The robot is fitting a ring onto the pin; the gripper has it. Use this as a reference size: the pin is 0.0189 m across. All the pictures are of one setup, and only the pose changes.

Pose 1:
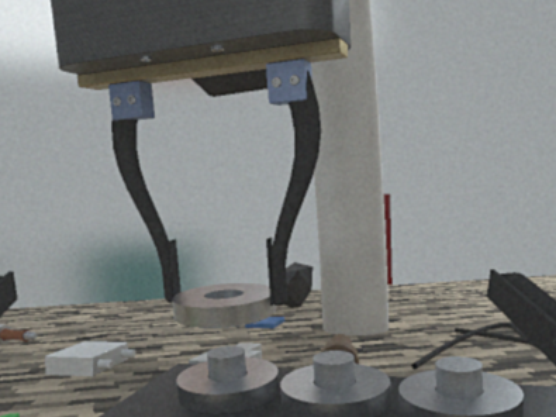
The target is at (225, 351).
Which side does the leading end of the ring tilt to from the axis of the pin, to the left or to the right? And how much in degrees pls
0°
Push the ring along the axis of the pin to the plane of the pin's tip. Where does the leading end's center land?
(228, 349)
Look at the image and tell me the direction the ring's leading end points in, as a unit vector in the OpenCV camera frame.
[0.07, 0.98, 0.17]

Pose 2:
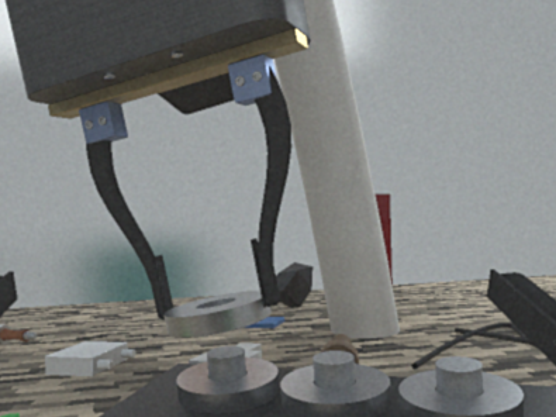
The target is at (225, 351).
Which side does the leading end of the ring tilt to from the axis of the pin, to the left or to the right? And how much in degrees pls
right, 7°
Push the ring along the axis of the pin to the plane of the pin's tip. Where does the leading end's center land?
(222, 354)
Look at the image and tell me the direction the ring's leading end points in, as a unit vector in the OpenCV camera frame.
[0.19, 0.98, 0.09]

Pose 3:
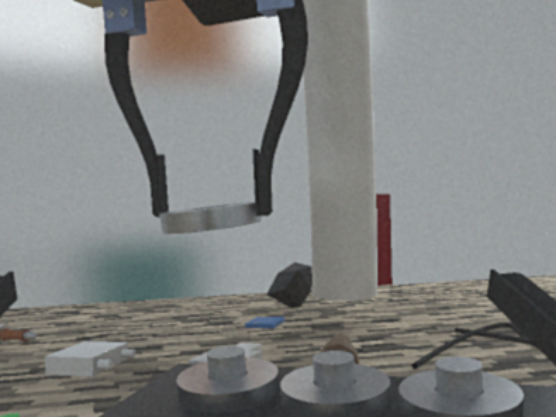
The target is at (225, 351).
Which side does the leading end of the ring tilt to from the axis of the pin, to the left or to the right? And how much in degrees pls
right, 3°
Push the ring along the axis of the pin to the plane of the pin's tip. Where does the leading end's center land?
(222, 343)
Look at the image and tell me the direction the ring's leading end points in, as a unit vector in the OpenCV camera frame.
[0.12, 0.98, 0.14]

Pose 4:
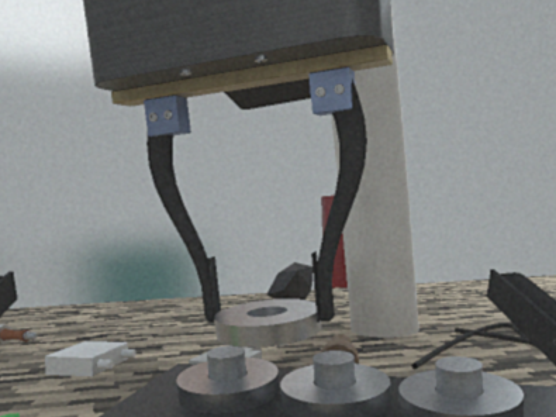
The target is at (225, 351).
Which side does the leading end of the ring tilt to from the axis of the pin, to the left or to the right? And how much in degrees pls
right, 1°
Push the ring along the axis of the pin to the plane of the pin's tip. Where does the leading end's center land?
(270, 353)
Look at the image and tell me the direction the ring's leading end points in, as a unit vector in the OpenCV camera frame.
[0.10, 0.99, 0.14]

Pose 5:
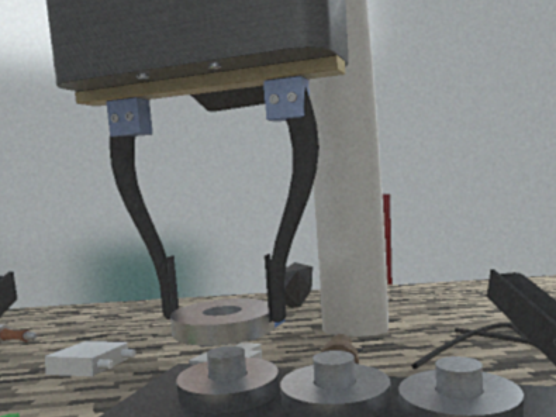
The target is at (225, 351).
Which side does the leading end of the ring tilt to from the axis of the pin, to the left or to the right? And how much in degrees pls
0°
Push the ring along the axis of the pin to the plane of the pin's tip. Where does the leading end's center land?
(225, 351)
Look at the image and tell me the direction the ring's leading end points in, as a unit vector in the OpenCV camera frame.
[0.07, 0.99, 0.15]

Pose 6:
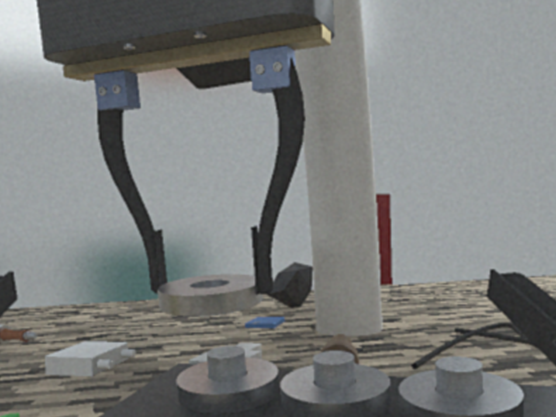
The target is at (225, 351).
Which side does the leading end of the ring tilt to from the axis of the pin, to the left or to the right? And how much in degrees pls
0°
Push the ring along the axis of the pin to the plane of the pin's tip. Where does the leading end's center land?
(215, 350)
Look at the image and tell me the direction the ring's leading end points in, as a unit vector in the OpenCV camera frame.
[0.07, 0.99, 0.15]

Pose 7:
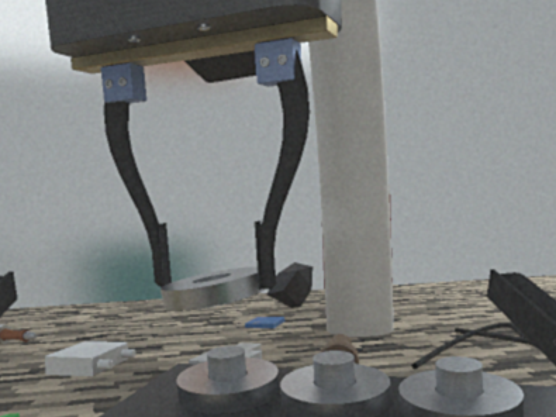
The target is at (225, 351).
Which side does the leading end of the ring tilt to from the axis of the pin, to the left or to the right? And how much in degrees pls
right, 6°
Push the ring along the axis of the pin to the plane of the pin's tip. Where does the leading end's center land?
(220, 350)
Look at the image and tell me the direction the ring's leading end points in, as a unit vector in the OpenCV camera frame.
[0.18, 0.98, 0.11]
